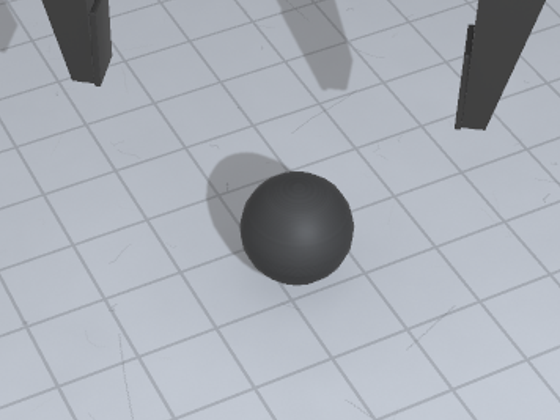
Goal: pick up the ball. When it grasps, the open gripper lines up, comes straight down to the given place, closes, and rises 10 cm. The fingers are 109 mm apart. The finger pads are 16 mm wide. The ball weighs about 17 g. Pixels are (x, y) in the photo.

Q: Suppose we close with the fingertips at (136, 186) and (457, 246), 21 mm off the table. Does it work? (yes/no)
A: yes
